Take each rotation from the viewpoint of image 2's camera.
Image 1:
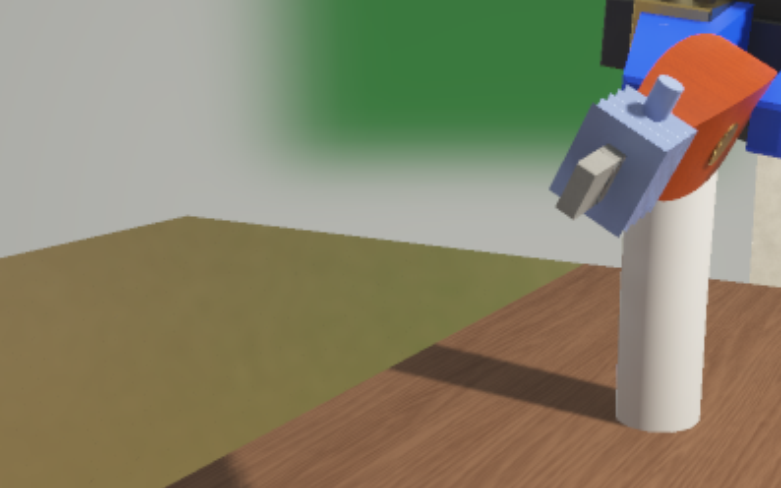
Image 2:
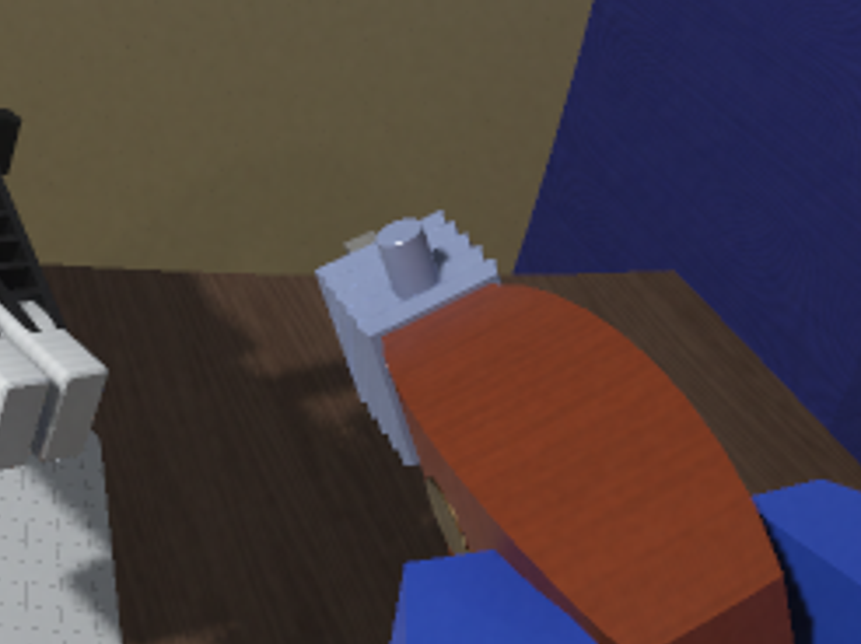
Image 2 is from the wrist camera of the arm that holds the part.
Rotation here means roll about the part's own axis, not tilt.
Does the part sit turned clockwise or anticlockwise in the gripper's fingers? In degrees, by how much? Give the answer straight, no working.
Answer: 22 deg anticlockwise
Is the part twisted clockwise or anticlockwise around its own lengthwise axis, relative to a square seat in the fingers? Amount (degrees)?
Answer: 22 deg anticlockwise
